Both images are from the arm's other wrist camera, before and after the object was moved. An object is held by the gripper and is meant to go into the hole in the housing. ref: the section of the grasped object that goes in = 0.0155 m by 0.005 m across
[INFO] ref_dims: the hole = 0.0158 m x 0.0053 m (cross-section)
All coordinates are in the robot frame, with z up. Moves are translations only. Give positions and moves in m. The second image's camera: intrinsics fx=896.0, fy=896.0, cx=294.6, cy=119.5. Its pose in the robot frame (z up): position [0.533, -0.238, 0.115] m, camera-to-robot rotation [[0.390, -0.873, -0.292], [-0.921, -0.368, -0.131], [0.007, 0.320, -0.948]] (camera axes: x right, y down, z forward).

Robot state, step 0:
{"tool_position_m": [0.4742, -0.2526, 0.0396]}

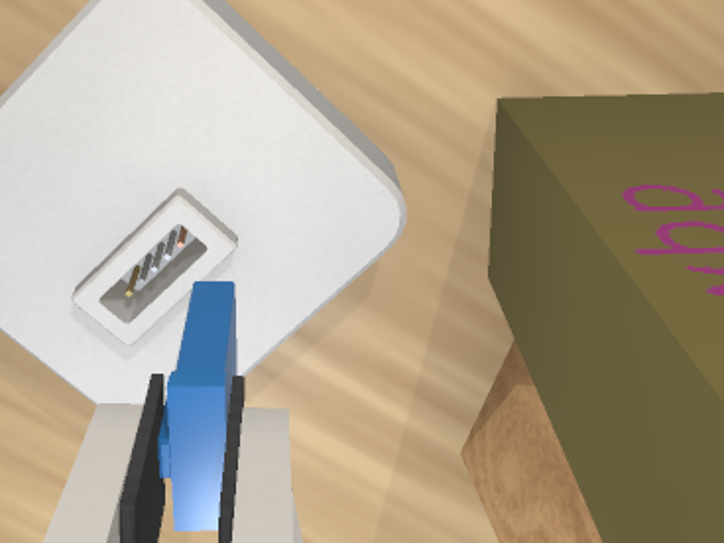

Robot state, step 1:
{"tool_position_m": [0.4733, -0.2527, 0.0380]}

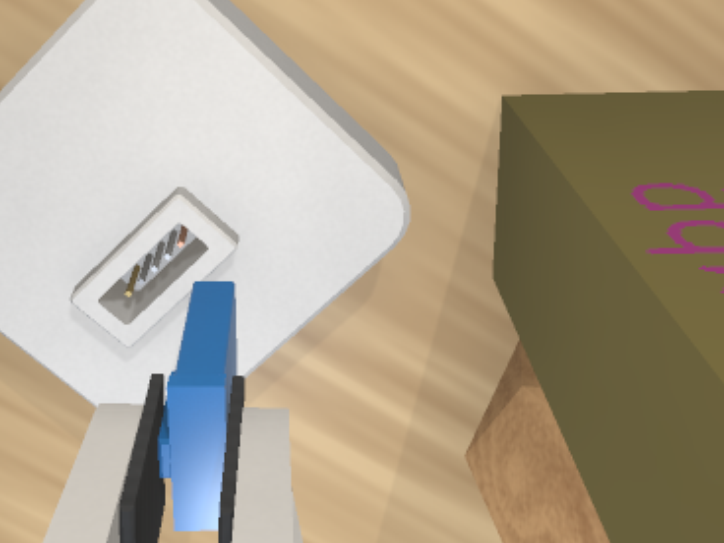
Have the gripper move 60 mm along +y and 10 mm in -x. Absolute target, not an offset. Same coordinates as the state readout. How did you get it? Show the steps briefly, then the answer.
Now at [0.4733, -0.2527, 0.0380]
Move by [-0.0100, 0.0600, 0.0000]
x: 0.4733 - 0.0100 = 0.4633
y: -0.2527 + 0.0600 = -0.1927
z: 0.0380 + 0.0000 = 0.0380
So: [0.4633, -0.1927, 0.0380]
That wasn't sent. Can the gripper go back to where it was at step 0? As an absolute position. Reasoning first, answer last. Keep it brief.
Now at [0.4733, -0.2527, 0.0380]
Move by [0.0009, 0.0001, 0.0016]
x: 0.4733 + 0.0009 = 0.4742
y: -0.2527 + 0.0001 = -0.2526
z: 0.0380 + 0.0016 = 0.0396
So: [0.4742, -0.2526, 0.0396]
